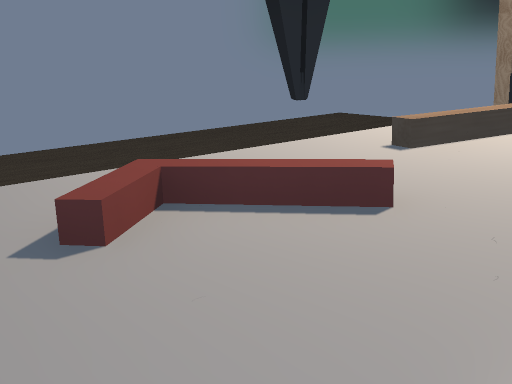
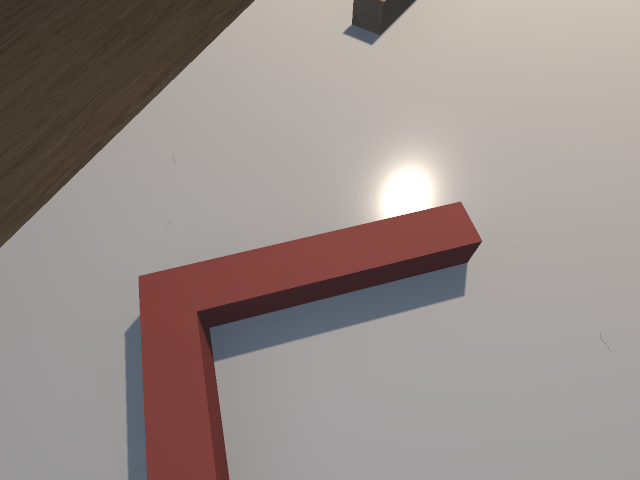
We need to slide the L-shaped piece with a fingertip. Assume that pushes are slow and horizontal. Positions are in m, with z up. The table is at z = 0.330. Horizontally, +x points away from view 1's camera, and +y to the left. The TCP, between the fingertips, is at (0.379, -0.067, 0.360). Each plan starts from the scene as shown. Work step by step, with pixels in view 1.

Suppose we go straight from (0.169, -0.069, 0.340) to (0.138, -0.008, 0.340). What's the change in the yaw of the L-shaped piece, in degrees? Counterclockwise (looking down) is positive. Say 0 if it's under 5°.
Center of mass: (212, 187)
Path: (328, 166) to (220, 181)
Looking along the push, its line passes 0.011 m right of the center of mass.
The fingertip meets that side 52° from head-on, so it slides along it, and the force ends up near the center of mass.
Answer: 0

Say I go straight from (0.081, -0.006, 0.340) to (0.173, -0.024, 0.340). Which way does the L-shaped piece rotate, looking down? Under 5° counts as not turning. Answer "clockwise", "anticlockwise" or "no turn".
Center of mass: (212, 187)
Path: (207, 209) to (251, 166)
Looking along the push, its line passes 0.009 m right of the center of mass.
Pushing on the right turns it counterclockwise.
Answer: anticlockwise

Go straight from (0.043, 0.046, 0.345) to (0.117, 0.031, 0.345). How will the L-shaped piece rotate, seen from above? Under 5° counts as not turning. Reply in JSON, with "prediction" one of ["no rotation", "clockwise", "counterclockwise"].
Center of mass: (212, 187)
Path: (59, 228) to (137, 183)
Looking along the push, its line passes 0.035 m left of the center of mass.
Pushing on the left turns it clockwise.
Answer: {"prediction": "clockwise"}

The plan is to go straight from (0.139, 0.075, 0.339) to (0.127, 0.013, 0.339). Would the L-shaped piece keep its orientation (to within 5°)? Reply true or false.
Center of mass: (212, 187)
Path: (63, 187) to (176, 188)
The line of the push goes through the center of mass.
That leaves almost no lever to turn it.
Answer: true

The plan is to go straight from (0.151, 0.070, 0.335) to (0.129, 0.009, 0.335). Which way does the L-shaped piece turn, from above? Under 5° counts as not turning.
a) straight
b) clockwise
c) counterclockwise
Center of mass: (212, 187)
Path: (80, 188) to (186, 194)
The line of the push goes through the center of mass.
That leaves almost no lever to turn it.
Answer: a
